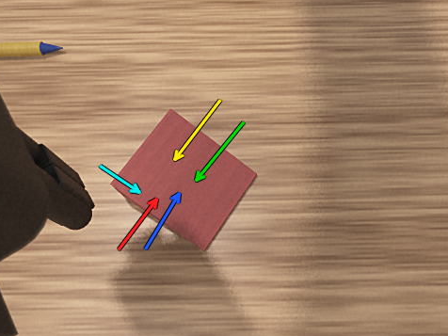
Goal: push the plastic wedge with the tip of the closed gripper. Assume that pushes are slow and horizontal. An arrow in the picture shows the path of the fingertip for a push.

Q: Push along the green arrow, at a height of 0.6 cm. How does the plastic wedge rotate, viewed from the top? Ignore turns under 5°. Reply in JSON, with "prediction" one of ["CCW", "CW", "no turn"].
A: {"prediction": "CW"}

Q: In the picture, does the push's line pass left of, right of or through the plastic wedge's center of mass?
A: Right of it

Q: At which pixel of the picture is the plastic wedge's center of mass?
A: (177, 174)

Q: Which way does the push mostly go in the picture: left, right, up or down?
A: down

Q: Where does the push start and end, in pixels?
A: From (243, 123) to (196, 180)
